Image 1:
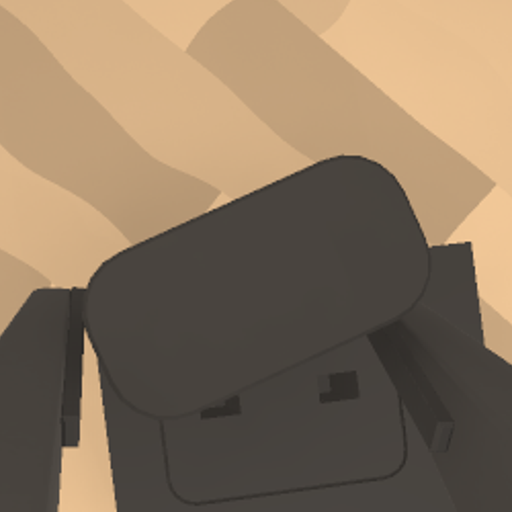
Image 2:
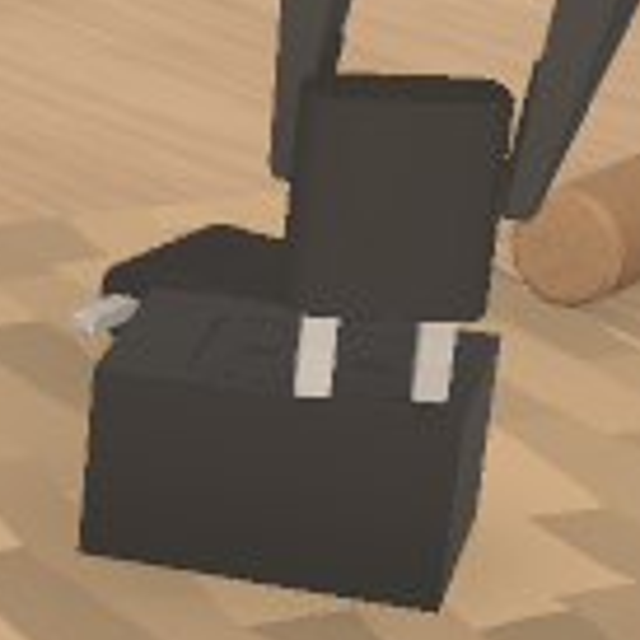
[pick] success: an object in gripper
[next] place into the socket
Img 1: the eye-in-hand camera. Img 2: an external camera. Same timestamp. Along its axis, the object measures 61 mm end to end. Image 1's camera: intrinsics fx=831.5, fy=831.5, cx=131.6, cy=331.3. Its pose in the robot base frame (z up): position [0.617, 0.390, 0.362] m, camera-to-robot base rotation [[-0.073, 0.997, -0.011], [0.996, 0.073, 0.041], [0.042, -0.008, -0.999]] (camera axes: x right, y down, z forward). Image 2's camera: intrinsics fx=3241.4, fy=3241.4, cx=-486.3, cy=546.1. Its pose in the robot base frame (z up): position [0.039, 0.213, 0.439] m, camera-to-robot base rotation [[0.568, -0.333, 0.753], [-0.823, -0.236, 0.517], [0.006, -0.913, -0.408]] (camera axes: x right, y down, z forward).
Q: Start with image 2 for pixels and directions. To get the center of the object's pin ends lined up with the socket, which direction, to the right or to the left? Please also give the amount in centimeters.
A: left, 1.1 cm
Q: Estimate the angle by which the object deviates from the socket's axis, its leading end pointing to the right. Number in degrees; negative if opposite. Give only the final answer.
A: 0
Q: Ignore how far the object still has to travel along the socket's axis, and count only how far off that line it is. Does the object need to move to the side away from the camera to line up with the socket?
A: Yes
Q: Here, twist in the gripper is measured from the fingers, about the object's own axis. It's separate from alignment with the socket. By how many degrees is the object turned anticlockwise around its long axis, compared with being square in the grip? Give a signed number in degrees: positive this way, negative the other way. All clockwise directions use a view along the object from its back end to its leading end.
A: 26
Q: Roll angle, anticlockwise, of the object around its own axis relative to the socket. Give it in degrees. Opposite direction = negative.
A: 17
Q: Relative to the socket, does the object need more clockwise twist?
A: Yes.
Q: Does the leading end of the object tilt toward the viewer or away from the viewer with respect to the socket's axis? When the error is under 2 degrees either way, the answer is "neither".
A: neither
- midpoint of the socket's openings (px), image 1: (279, 394)
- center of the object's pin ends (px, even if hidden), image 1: (193, 307)
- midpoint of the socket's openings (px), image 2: (315, 357)
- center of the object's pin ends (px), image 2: (369, 397)
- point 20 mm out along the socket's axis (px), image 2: (326, 262)
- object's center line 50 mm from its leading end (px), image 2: (400, 146)
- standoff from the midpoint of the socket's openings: 0.0 cm
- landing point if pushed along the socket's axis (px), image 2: (369, 397)
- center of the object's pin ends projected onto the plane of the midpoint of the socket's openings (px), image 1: (193, 307)
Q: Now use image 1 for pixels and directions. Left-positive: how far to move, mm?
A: -16 mm
